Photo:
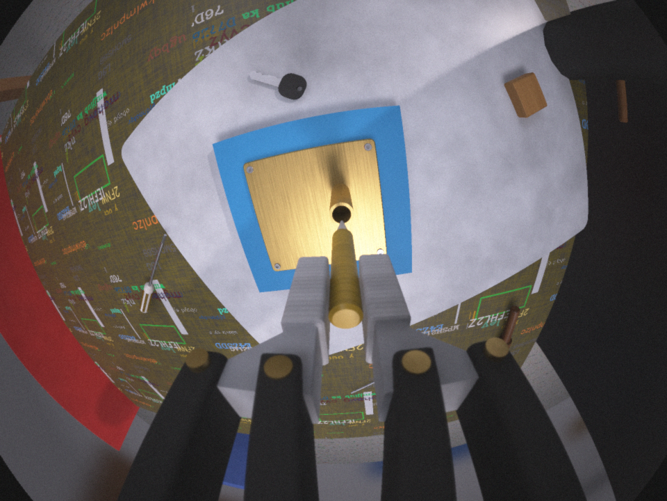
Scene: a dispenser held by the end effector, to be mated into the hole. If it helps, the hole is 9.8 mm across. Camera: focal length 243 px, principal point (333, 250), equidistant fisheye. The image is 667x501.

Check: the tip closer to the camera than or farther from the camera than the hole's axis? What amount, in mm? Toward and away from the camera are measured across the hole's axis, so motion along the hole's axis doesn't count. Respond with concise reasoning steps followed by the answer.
Tip at (341, 221), hole at (341, 214)
Gap along the axis ≈ 7.7 mm
Pushed straight in, it lands at (341, 216)
Its miss has a component of 2.0 px farther from the camera
Scale that way ≈ 1.85 px/mm
Offset = 2.0 / 1.85 = 1.1 mm
=> farther, 1.1 mm

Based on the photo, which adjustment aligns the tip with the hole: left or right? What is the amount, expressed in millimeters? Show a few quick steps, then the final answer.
Tip at (341, 221), hole at (341, 214)
Gap along the axis ≈ 7.7 mm
Pushed straight in, it lands at (341, 216)
Its miss has a component of 0.0 px left
Scale that way ≈ 1.96 px/mm
Offset = 0.0 / 1.96 = 0.0 mm
=> 0.0 mm

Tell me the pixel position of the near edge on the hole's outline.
(341, 205)

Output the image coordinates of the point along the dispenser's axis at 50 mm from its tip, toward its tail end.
(344, 281)

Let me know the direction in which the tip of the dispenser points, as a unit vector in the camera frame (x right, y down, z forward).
[0.02, -0.46, 0.89]

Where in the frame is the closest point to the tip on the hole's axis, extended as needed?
(341, 219)

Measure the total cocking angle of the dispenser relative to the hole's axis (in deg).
0°
